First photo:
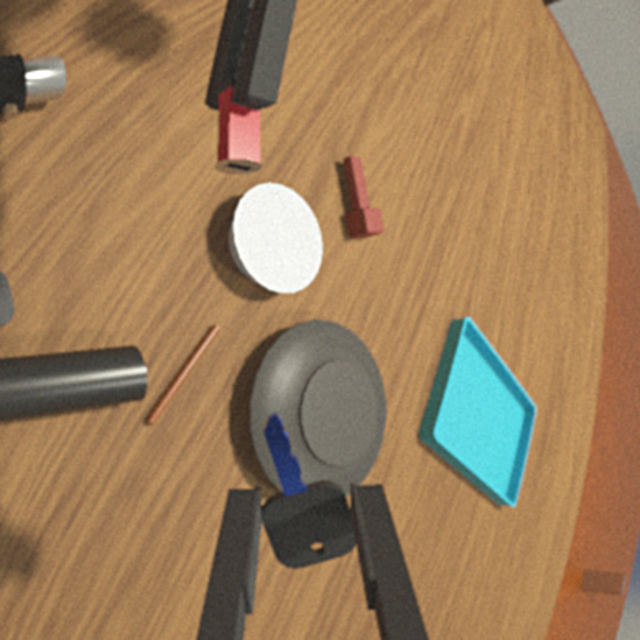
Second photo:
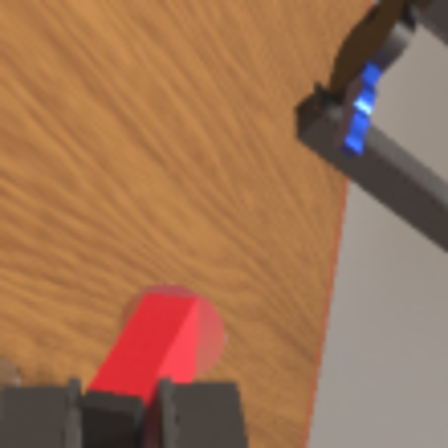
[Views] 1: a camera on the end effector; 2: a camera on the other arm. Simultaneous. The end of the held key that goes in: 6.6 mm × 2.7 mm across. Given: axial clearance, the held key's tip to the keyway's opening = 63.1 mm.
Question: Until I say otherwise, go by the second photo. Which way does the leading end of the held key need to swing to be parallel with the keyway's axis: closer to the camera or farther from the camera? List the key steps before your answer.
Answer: Leading end at [349, 150]
30 mm back along its center line: [373, 46]
If it were straight, that would be at [368, 92]
The difference has a component of 47.1 px closer to the camera
At about 5.32 px/mm, that's 47.1 / 5.32 = 8.9 mm
Its rear end leans asin(8.9 / 30) = 17° that way, so its leading end points farther from the camera
Final answer: closer
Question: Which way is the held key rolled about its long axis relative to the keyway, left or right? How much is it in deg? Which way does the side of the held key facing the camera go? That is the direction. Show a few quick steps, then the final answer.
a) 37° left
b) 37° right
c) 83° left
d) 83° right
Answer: Across its leading end, its midline runs from [342, 145] to [355, 155]
Matched to the keyway, that would run from [340, 149] to [357, 151]
So it's rolled about 37° right
Final answer: b
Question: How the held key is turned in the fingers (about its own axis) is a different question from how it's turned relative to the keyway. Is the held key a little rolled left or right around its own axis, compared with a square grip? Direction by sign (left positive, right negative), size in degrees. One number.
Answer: 5
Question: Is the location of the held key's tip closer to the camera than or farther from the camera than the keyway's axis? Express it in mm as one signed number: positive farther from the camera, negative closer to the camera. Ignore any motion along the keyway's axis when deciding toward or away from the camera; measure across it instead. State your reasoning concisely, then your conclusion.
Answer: The second photo: leading end at [349, 150], keyway at [171, 332]
The first photo: leading end at [272, 415], keyway at [238, 166]
Let g be the gap along the axis, d the offset away from the second photo's camera, and s the offset to the right in the second photo
s ≈ 11.7 mm
In the second photo it looks 38.2 mm out along the axis: 0.54 g - 0.84 d + 0.06 s = 38.2
In the first photo it looks 55.8 mm out along the axis: 0.94 g - 0.08 d - 0.33 s = 55.8
Solving: g = 63.1 mm, d = -4.1 mm
Final answer: -4.1
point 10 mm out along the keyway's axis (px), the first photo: [238, 202]
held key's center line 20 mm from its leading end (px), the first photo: [297, 488]
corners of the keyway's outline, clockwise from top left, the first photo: [223, 166], [230, 162], [253, 167], [246, 171]
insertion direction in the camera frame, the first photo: [-0.03, -1.00, 0.07]
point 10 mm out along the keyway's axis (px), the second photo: [192, 293]
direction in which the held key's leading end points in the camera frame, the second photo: [-0.29, 0.52, -0.81]
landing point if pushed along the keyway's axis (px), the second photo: [278, 344]
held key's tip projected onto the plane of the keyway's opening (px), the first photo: [267, 152]
